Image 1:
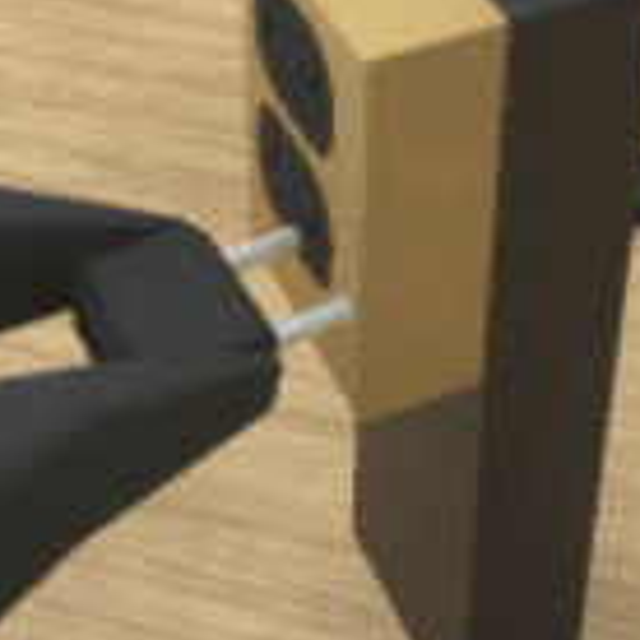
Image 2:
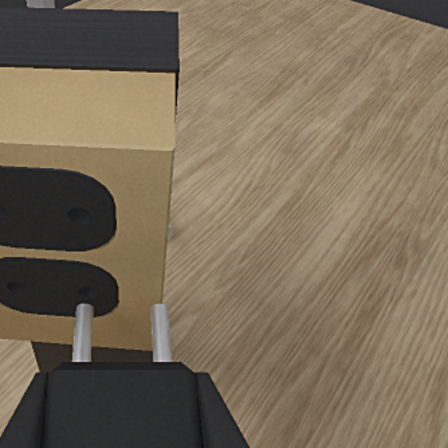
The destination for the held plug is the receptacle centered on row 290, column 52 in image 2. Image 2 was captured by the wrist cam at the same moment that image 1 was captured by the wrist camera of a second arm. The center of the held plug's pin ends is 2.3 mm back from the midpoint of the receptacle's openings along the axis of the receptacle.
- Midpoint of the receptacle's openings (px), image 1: (293, 195)
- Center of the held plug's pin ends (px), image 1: (323, 271)
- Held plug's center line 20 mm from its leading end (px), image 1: (221, 311)
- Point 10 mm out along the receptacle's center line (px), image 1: (242, 210)
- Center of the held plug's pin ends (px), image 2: (122, 306)
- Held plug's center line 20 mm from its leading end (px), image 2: (122, 391)
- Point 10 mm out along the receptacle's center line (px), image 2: (43, 327)
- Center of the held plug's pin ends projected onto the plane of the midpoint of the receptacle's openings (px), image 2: (122, 297)
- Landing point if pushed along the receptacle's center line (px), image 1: (335, 267)

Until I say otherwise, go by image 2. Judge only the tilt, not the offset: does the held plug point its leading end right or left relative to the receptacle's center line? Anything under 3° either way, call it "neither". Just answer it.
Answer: Left

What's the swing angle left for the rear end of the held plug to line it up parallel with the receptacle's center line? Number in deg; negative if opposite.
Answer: +5

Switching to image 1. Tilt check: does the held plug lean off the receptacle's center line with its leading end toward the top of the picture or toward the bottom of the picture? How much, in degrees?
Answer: 4° up

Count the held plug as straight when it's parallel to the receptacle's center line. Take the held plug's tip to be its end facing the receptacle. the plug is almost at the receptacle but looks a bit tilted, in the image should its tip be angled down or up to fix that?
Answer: its tip should be angled down.
